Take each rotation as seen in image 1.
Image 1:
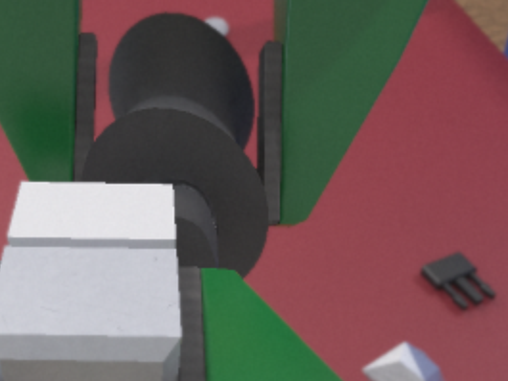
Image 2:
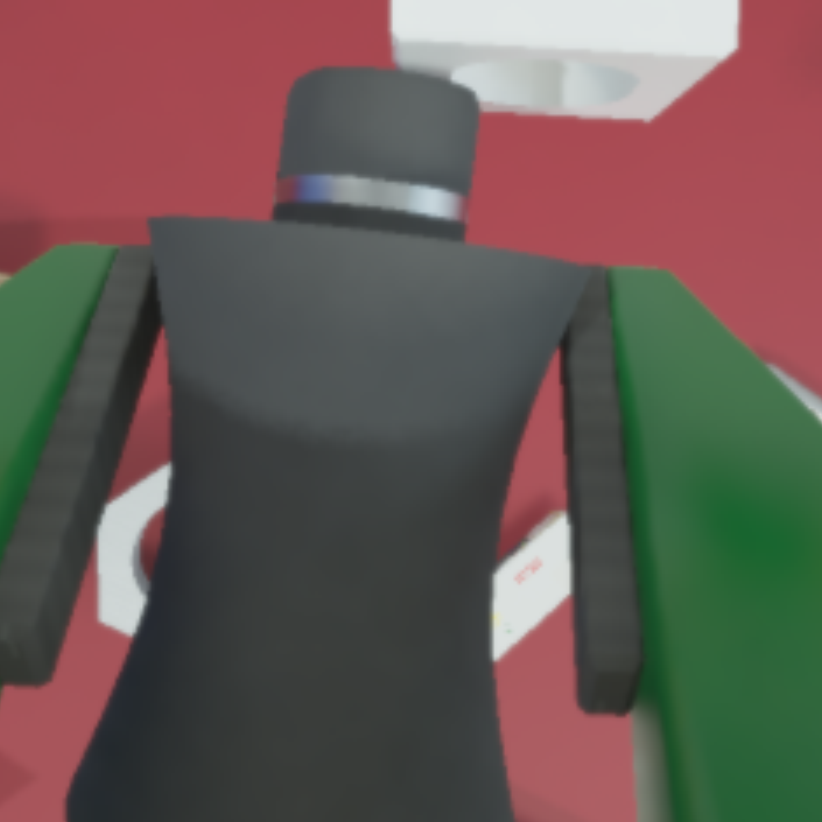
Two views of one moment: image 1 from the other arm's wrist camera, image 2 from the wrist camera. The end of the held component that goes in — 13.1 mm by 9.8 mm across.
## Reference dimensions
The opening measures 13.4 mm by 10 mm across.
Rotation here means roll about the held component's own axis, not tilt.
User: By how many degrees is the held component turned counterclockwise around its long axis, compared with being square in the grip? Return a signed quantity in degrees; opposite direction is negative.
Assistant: 22
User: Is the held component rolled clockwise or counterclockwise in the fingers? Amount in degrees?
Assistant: Counterclockwise, 22°
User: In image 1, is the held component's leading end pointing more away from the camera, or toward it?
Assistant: Toward
